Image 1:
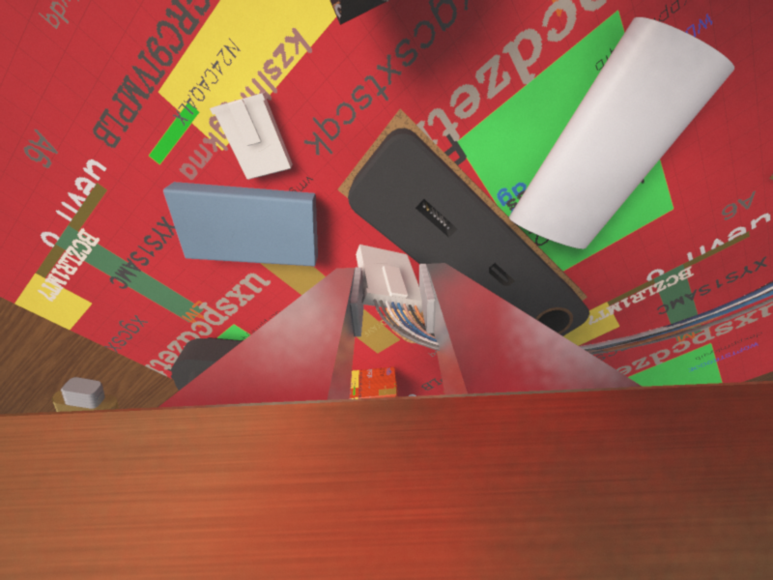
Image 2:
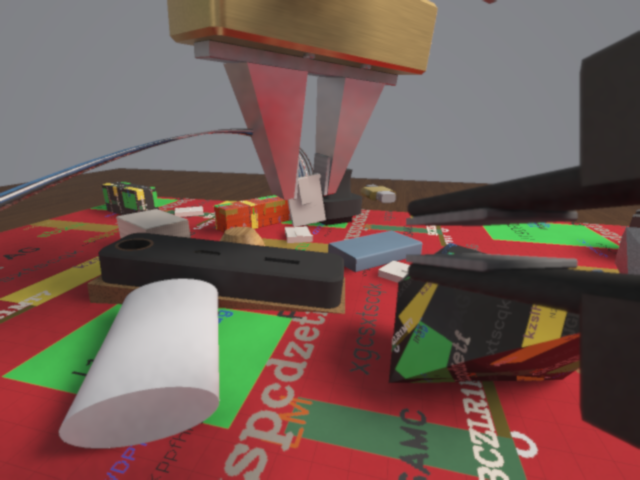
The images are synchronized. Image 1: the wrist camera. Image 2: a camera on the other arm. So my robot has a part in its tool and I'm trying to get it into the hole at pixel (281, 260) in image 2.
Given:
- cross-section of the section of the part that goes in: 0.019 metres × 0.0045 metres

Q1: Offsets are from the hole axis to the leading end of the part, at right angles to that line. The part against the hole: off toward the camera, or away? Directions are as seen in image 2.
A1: away
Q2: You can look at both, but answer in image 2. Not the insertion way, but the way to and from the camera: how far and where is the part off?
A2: 18 mm too far from the camera
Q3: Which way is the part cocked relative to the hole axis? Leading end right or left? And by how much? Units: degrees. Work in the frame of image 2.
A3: 14° right
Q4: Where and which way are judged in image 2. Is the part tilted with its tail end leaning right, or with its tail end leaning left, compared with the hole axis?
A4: Left
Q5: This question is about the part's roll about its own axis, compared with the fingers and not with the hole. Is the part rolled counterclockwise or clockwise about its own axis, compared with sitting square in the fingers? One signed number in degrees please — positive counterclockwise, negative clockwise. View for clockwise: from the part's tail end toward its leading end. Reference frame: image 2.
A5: -23
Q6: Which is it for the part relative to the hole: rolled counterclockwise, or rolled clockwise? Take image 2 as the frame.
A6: Counterclockwise
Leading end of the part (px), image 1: (381, 254)
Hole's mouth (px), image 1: (436, 218)
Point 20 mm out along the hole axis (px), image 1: (442, 239)
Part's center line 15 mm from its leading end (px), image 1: (388, 279)
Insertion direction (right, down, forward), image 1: [0.03, -0.56, 0.83]
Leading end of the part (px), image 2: (309, 222)
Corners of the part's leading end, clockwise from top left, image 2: (292, 225), (323, 218), (325, 220), (294, 227)
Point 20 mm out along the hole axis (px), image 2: (283, 225)
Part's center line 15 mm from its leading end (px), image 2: (304, 197)
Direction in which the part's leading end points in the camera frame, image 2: [0.15, 0.93, 0.34]
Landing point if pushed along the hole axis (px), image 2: (306, 249)
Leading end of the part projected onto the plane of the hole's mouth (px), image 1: (383, 235)
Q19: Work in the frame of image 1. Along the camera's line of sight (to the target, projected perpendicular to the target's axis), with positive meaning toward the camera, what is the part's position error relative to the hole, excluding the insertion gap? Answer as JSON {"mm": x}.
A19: {"mm": -5}
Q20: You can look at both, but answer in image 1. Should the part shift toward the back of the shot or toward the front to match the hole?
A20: Toward the front
